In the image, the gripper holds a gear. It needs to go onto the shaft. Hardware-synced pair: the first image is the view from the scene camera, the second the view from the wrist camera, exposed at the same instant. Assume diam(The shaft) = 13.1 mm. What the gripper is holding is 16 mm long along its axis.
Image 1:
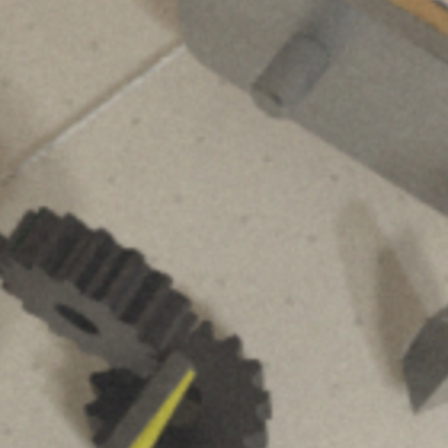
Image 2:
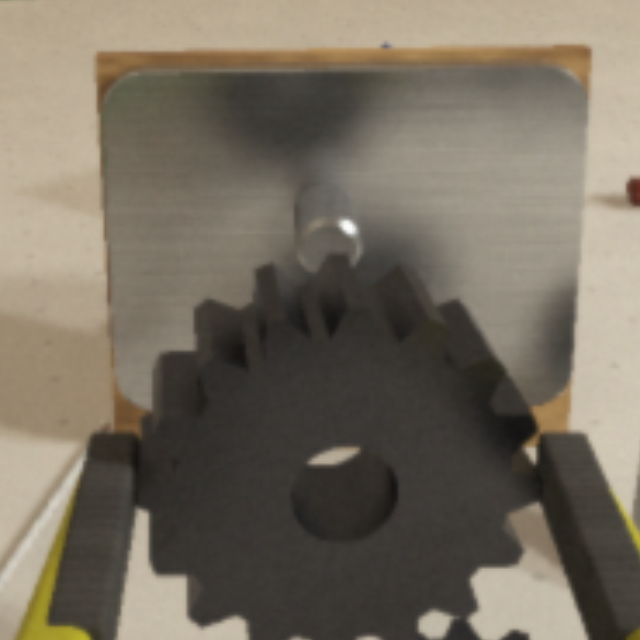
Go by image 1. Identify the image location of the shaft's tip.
[267, 105]
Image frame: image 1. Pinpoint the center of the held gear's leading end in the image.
[111, 269]
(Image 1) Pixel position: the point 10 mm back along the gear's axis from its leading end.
[90, 300]
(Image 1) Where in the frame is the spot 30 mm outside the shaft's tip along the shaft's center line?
[199, 189]
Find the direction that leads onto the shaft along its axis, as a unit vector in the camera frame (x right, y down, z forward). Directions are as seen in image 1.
[0.58, -0.77, 0.26]
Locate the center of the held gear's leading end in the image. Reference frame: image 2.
[325, 422]
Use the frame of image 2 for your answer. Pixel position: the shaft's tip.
[329, 249]
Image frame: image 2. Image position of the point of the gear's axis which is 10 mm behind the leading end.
[337, 466]
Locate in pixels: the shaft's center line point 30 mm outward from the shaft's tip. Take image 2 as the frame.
[340, 322]
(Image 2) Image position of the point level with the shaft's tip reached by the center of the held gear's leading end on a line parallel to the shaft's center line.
[307, 244]
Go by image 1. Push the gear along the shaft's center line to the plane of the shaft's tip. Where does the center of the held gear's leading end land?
[253, 94]
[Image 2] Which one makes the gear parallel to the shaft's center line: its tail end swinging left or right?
left
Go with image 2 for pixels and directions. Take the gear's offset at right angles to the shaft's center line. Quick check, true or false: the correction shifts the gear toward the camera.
False
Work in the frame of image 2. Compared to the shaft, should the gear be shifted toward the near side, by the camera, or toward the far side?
Toward the far side, 1.7 mm.
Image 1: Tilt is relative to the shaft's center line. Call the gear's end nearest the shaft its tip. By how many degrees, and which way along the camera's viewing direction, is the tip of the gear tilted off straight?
2° away from the camera
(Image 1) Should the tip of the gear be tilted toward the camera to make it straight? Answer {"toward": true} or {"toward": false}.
{"toward": true}
